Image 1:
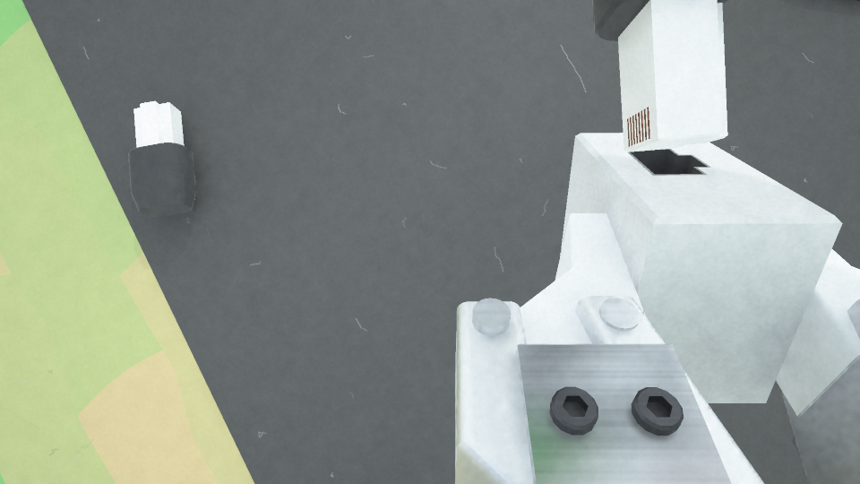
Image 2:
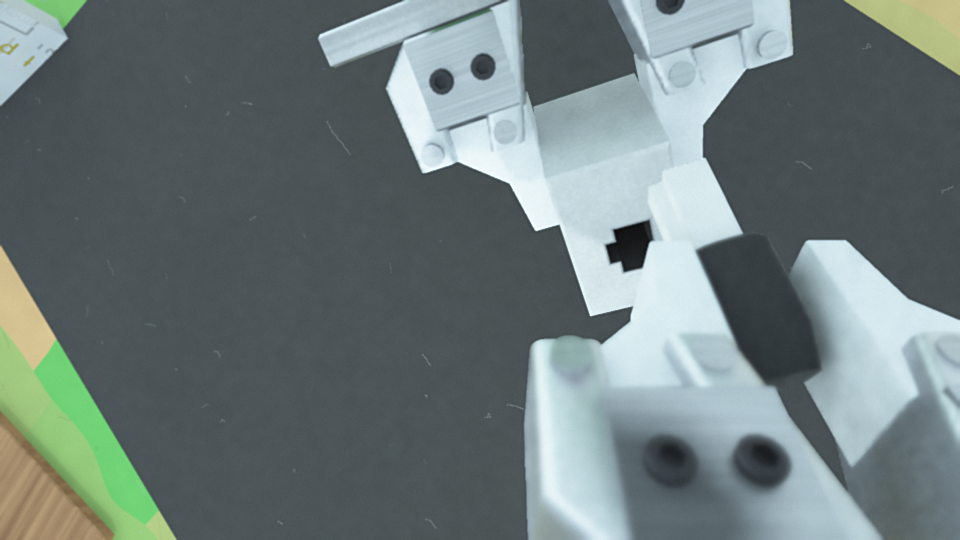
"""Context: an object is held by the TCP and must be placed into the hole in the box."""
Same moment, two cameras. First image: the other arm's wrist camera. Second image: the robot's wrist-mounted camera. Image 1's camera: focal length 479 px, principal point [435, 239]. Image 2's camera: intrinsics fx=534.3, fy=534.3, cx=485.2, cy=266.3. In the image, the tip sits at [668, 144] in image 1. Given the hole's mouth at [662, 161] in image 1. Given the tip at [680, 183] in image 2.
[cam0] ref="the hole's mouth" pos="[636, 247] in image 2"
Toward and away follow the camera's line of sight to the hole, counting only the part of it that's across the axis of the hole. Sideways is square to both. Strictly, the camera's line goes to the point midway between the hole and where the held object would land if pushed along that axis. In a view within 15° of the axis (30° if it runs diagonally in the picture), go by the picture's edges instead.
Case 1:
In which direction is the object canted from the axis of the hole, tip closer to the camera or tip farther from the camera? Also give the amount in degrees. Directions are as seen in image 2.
25° closer

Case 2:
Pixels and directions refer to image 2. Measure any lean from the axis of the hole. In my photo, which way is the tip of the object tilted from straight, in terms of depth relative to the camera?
Toward the camera

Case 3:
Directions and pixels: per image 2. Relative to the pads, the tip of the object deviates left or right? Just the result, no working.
left

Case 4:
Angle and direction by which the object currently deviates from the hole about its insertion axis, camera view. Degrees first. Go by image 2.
3° clockwise

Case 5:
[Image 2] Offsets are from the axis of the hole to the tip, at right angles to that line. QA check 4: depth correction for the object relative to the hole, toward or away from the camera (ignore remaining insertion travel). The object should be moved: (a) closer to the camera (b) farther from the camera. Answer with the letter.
b
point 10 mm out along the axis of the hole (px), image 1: [676, 97]
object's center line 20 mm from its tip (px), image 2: [730, 291]
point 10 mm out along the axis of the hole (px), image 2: [647, 280]
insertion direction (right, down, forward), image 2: [0.00, -0.66, 0.75]
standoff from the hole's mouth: 8 mm
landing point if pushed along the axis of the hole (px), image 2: [667, 157]
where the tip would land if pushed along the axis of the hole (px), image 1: [653, 209]
